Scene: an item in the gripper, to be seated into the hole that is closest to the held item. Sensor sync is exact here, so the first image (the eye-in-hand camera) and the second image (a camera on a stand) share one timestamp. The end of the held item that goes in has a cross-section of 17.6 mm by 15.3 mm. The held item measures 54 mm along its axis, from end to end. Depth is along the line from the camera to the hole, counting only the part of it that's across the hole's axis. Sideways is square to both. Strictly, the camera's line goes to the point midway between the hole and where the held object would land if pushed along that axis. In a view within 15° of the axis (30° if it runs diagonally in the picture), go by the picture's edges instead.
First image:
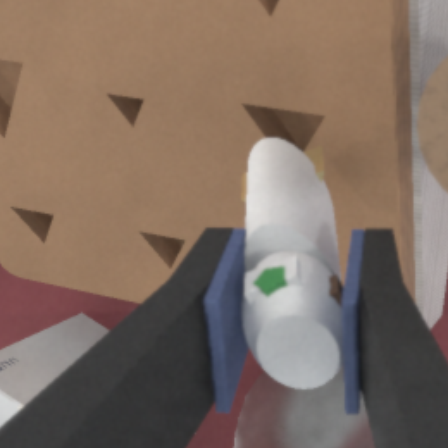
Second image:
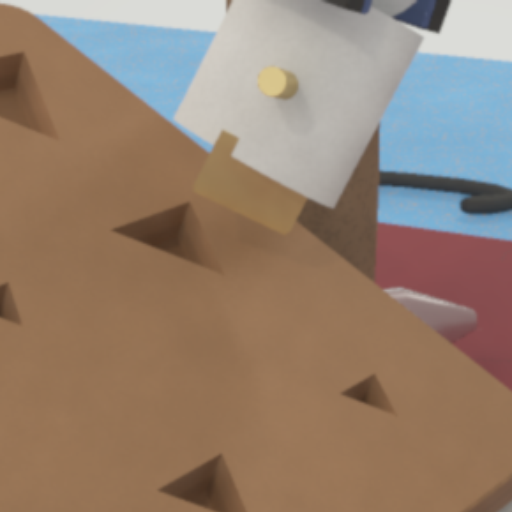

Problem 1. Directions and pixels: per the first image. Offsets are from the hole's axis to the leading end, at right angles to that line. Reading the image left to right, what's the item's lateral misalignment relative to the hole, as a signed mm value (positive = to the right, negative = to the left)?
+6.5 mm
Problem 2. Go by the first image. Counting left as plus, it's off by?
-6.5 mm
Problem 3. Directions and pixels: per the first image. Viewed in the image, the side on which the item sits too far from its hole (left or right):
Right
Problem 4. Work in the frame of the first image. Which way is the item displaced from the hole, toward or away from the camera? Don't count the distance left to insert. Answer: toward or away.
away
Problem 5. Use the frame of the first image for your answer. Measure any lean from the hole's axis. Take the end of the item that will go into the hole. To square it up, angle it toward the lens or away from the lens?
Toward the lens
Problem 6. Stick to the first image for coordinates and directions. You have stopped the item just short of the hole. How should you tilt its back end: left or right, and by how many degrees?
Left, 17°
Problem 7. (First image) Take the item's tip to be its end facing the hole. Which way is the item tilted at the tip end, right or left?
Left
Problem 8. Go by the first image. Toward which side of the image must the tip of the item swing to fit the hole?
Right
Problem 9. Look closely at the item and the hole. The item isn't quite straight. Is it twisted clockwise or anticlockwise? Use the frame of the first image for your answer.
anticlockwise
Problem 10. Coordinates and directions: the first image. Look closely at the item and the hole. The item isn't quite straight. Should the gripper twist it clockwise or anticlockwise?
clockwise
